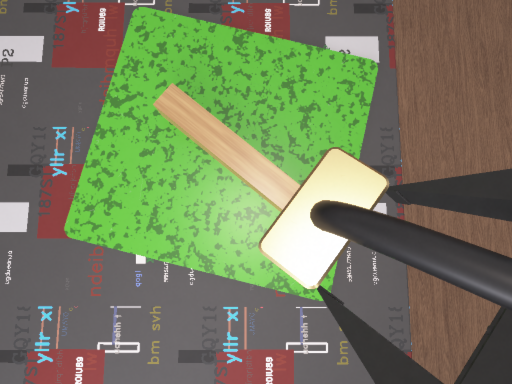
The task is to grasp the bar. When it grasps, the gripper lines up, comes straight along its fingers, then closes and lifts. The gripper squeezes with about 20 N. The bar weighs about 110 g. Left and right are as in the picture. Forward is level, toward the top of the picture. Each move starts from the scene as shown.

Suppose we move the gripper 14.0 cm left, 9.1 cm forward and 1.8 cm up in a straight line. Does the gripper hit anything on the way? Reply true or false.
false

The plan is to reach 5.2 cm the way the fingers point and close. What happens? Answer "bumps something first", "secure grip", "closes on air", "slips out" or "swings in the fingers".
secure grip

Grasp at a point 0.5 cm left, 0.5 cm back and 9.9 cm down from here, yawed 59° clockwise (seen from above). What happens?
A finger hits the table on the way in.

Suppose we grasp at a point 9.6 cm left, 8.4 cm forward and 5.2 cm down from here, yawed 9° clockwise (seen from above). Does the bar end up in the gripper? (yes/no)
yes

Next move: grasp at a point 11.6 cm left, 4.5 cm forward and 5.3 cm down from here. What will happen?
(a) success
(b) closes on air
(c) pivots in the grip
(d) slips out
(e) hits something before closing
e

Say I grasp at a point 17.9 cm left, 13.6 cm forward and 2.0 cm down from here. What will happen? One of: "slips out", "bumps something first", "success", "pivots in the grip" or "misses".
misses

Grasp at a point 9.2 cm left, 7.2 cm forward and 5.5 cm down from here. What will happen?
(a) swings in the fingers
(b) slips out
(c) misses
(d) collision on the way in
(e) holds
e

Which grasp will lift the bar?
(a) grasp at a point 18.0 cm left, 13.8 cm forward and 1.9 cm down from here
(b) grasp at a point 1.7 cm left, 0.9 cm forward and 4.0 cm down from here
(b)
